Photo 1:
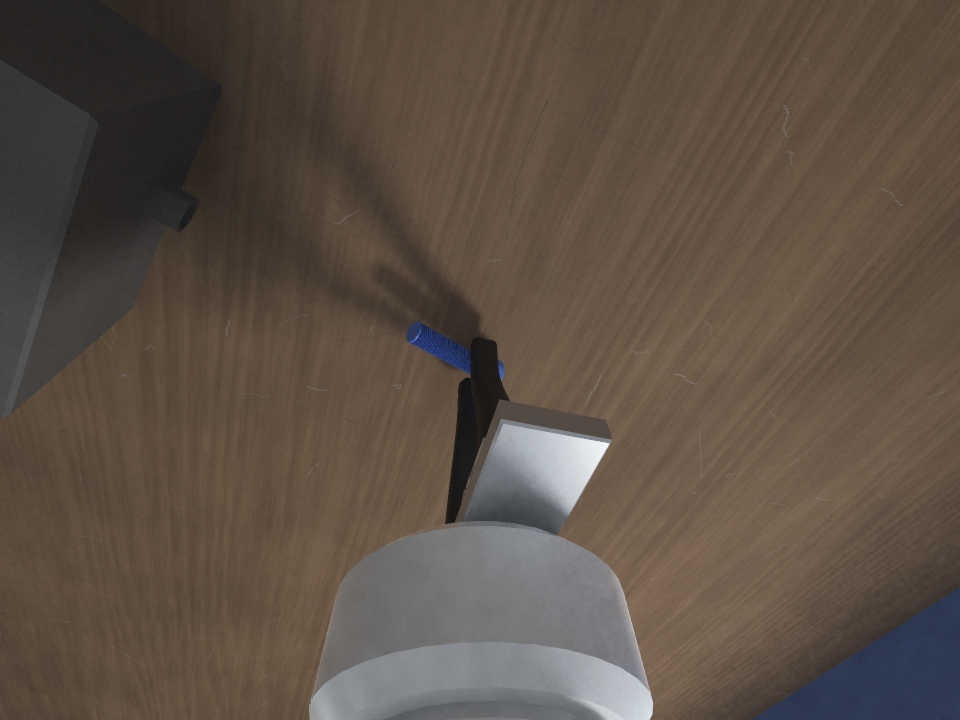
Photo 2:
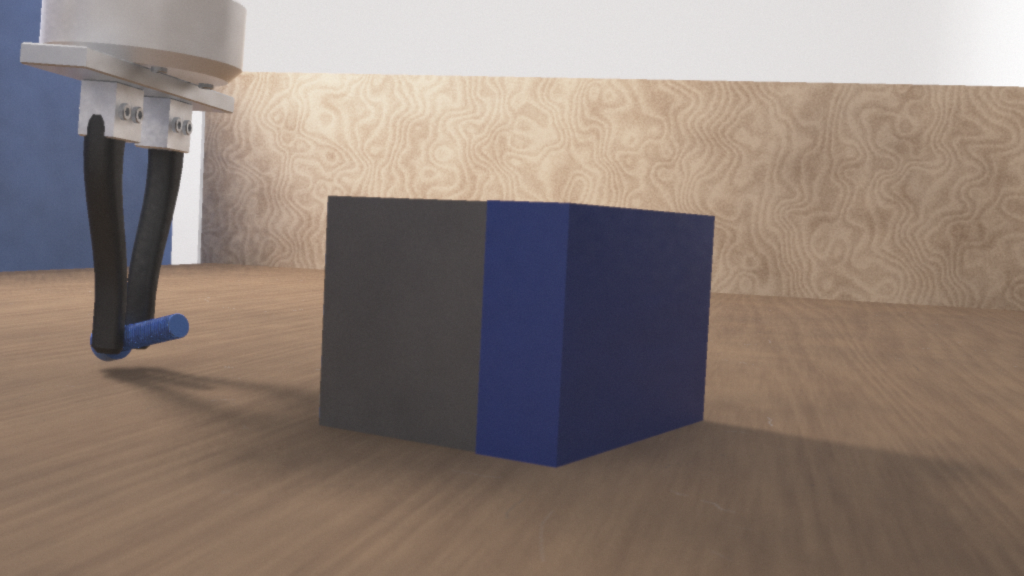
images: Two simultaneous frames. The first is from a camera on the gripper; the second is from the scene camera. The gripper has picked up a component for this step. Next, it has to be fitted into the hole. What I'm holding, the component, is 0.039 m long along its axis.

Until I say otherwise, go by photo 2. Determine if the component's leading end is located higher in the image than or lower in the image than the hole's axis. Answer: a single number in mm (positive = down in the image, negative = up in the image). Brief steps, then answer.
Tip at (179, 325), hole at (368, 341)
Gap along the axis ≈ 70.7 mm
Pushed straight in, it lands at (359, 347)
Its miss has a component of 7.6 px down in the image
Scale that way ≈ 3.64 px/mm
Offset = 7.6 / 3.64 = 2.1 mm
Answer: 2.1

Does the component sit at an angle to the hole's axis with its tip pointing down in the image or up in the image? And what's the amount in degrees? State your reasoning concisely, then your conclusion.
Tip at (179, 325)
20 mm back along its center line: (140, 334)
If it were straight, that would be at (134, 320)
The difference has a component of 13.9 px down in the image
At about 3.17 px/mm, that's 13.9 / 3.17 = 4.4 mm
Its rear end leans asin(4.4 / 20) = 13° that way, so its tip points up in the image
Answer: up, 13°

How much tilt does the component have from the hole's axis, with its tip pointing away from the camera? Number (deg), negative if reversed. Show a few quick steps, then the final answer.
Tip at (179, 325)
20 mm back along its center line: (140, 334)
If it were straight, that would be at (134, 320)
The difference has a component of 6.2 px away from the camera
At about 2.53 px/mm, that's 6.2 / 2.53 = 2.5 mm
Its rear end leans asin(2.5 / 20) = 7° that way, so its tip points toward the camera
Answer: -7
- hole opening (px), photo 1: (188, 215)
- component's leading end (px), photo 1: (413, 331)
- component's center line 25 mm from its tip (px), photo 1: (467, 360)
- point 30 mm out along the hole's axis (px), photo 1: (291, 274)
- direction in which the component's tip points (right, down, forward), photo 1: [-0.70, -0.39, -0.60]
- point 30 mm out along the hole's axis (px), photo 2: (287, 331)
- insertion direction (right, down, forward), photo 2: [0.85, 0.07, -0.52]
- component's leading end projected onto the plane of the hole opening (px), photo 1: (195, 203)

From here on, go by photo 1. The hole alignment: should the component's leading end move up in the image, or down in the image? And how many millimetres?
down, 3.9 mm

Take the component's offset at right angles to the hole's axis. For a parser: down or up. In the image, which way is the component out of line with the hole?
up
